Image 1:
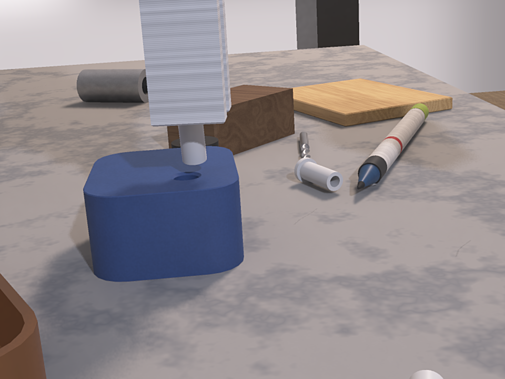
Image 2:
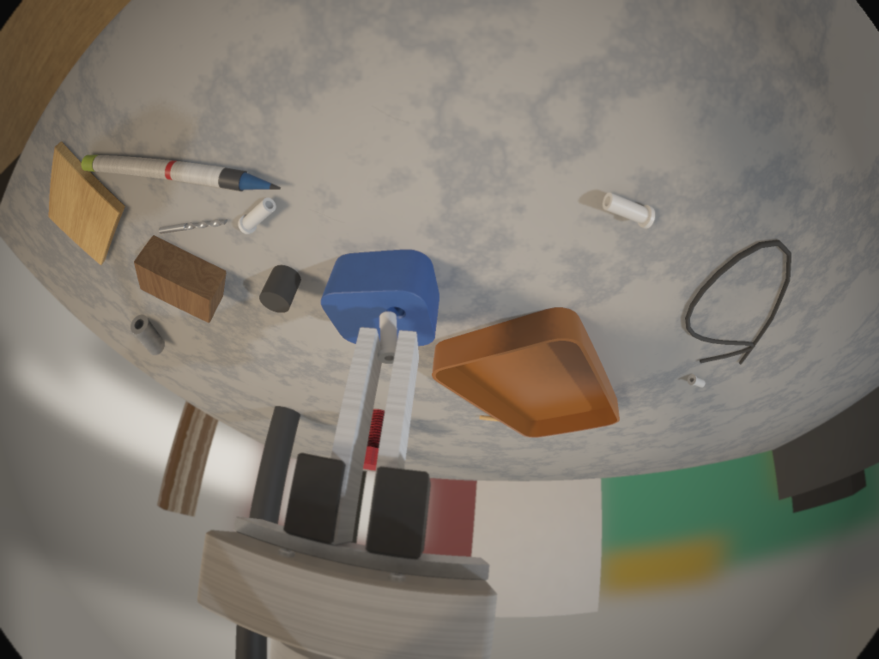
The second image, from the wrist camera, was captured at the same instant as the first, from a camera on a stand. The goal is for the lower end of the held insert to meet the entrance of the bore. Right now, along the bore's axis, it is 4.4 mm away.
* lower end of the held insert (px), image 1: x=194, y=159
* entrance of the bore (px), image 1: x=185, y=176
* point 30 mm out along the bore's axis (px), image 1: x=177, y=78
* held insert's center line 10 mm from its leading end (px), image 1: x=191, y=129
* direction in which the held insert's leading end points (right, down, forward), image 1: [0.07, 0.87, 0.48]
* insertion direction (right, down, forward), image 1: [0.06, 0.95, 0.29]
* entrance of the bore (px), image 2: x=396, y=312
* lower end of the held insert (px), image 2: x=388, y=316
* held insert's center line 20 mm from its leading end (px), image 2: x=389, y=354
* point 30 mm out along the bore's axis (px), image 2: x=385, y=369
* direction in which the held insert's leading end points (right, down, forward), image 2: [-0.12, -0.83, 0.55]
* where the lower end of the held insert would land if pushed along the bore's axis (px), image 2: x=389, y=309
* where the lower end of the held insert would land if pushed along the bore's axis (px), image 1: x=195, y=173
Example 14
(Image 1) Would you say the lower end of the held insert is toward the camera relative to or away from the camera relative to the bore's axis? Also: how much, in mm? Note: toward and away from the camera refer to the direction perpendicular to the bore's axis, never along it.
away, 2.4 mm
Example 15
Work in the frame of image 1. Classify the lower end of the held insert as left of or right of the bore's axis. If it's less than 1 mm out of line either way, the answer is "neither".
right
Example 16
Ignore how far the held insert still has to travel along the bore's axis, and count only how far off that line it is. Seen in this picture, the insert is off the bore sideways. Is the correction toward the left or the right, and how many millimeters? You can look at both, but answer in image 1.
Toward the left, 3.1 mm
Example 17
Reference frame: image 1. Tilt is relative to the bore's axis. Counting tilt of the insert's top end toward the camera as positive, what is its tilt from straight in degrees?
11.8°
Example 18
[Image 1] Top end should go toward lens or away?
away
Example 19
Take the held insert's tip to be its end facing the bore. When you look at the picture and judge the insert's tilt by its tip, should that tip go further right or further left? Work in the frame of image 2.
The tip should go further right.
